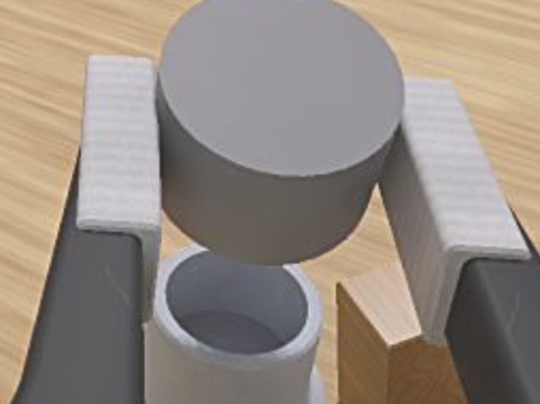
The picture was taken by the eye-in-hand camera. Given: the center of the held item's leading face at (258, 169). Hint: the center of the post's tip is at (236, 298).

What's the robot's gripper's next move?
Swing the held item's back end 2° left and 15° farther from the camera, pivoting on its leading end. Then guide it straight on.
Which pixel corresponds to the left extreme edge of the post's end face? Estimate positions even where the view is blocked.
(154, 281)
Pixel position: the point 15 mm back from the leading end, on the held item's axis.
(273, 106)
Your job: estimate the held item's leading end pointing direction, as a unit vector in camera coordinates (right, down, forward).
[-0.03, 0.66, 0.75]
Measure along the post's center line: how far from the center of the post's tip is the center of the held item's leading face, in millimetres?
27 mm
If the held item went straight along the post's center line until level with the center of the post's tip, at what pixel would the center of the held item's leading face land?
(235, 298)
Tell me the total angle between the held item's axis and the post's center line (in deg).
15
